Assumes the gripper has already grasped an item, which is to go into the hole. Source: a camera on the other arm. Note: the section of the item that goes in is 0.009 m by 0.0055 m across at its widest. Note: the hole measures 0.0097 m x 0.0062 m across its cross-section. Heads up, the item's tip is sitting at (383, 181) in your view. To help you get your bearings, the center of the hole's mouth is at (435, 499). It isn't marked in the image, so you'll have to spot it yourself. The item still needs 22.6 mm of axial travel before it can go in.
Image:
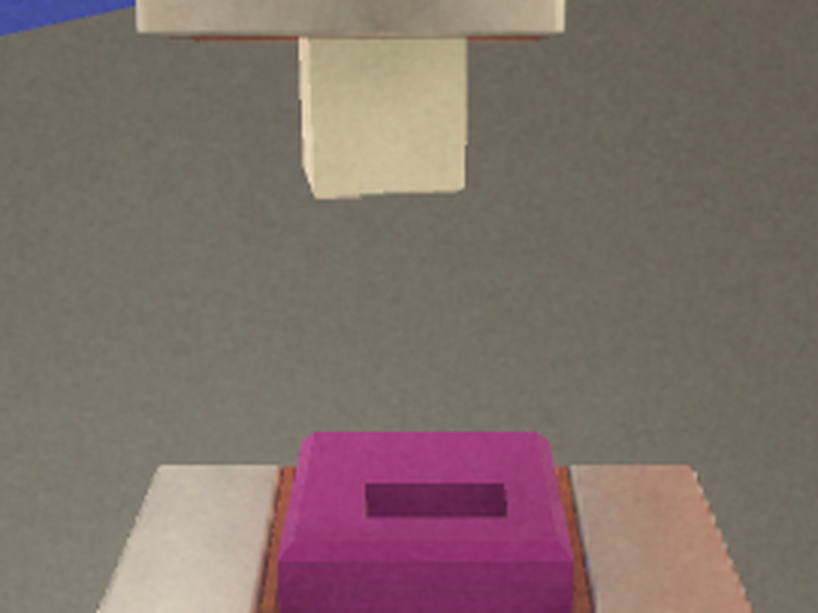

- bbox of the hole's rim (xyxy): [362, 482, 508, 517]
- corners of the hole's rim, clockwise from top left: (365, 482), (503, 482), (508, 517), (362, 517)
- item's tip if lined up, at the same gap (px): (435, 168)
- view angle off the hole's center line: 67.7 degrees
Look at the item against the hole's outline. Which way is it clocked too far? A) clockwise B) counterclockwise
B
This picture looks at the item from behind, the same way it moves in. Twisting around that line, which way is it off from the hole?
Counterclockwise.
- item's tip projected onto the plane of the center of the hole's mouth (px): (386, 524)
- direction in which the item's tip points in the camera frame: [0.00, 0.87, 0.50]
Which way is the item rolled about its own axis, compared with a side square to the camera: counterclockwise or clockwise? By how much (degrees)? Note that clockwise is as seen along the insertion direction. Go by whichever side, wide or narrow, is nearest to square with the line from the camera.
counterclockwise, 8.6 degrees
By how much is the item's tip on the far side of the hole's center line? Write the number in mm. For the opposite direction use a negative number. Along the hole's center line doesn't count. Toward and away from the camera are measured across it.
-4.2
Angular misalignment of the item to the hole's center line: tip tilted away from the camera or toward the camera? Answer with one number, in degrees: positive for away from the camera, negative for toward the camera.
8.6
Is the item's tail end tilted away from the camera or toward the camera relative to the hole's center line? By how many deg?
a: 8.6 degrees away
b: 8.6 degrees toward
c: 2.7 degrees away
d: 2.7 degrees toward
b
